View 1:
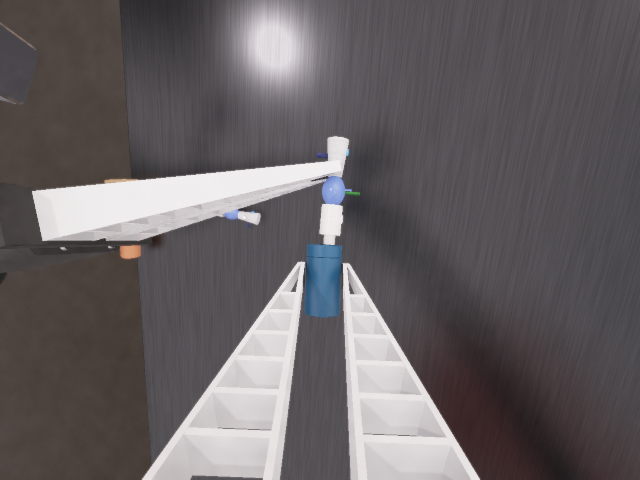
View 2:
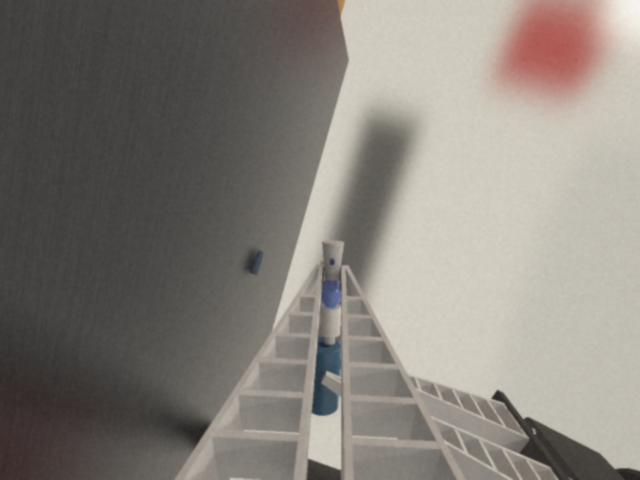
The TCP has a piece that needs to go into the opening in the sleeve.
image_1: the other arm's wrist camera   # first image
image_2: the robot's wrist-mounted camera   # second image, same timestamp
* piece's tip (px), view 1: (328, 244)
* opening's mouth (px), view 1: (324, 244)
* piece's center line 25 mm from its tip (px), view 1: (333, 194)
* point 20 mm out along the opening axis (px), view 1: (326, 205)
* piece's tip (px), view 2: (329, 342)
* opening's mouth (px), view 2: (324, 344)
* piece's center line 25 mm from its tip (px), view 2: (331, 295)
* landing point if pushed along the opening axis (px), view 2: (329, 342)
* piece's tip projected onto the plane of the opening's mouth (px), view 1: (328, 245)
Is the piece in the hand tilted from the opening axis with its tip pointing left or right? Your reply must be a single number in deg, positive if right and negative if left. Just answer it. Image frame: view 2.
0
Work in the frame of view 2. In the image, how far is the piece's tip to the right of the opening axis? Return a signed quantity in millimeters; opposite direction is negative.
2.7
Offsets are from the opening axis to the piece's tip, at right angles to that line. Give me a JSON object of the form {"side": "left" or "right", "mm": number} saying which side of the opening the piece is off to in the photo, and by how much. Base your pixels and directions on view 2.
{"side": "right", "mm": 2.7}
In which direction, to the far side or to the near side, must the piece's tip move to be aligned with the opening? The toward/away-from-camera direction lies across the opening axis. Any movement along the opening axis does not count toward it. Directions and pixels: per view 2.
near side
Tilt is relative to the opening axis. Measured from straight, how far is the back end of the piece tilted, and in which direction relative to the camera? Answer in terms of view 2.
3°, away from the camera
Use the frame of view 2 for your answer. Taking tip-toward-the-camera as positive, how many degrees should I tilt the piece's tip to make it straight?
-3 degrees
